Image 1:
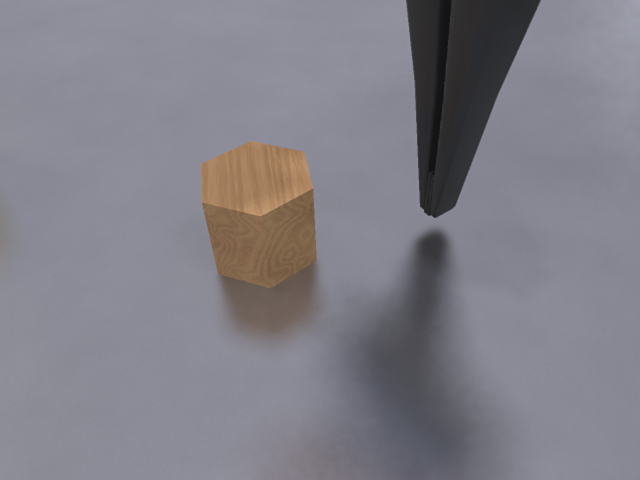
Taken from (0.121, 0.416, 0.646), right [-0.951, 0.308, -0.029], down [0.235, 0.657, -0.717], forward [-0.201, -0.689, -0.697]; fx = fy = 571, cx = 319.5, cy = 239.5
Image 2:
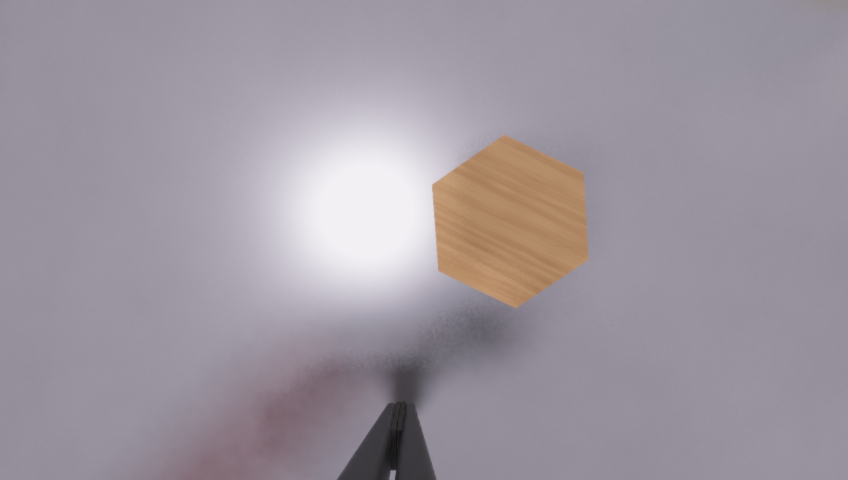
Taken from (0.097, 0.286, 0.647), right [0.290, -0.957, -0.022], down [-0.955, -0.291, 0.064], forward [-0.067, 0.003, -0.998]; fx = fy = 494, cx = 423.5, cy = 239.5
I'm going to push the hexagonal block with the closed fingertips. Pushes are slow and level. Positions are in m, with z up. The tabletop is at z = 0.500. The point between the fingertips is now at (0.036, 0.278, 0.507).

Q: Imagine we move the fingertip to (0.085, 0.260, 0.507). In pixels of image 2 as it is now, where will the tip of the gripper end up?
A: (512, 274)

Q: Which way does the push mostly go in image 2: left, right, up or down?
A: up

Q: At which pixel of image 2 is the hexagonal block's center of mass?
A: (500, 220)

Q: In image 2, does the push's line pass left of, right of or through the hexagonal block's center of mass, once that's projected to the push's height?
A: Right of it

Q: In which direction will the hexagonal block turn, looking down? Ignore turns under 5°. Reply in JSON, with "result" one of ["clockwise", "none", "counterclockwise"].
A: {"result": "counterclockwise"}

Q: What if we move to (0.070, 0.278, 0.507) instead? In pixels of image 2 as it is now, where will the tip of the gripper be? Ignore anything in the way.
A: (435, 307)

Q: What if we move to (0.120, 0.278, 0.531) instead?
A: (498, 125)
